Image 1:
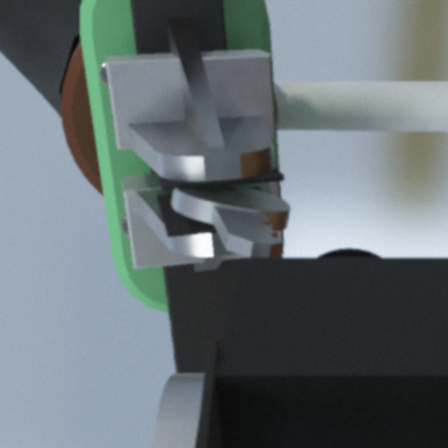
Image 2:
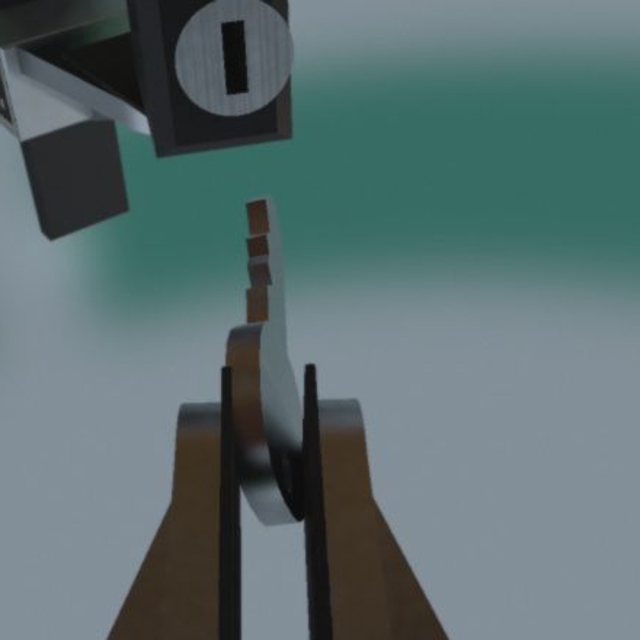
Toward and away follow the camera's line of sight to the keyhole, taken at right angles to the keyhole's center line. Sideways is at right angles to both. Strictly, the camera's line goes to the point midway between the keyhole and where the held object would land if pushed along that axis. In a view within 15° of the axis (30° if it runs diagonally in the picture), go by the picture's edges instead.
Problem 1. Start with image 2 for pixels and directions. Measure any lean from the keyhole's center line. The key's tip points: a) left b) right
b

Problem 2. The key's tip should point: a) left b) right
a

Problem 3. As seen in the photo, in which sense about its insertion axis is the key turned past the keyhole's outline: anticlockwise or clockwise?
anticlockwise

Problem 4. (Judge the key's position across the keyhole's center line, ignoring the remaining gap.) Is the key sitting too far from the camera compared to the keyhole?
Yes

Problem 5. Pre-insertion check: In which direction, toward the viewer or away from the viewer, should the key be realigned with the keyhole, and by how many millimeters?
Toward the viewer, 12.2 mm

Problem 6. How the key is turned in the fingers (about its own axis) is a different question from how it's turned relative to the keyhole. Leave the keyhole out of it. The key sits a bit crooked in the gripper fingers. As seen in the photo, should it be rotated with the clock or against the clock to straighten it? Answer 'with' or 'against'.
with

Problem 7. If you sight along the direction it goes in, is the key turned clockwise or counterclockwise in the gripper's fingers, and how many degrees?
Counterclockwise, 14 degrees

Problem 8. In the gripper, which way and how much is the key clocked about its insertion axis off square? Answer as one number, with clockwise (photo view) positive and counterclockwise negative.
-14°

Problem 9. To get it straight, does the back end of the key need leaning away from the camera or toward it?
Toward the camera

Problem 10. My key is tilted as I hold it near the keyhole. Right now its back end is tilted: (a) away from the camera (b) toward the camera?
a

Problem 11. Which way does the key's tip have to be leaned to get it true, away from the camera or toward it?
Away
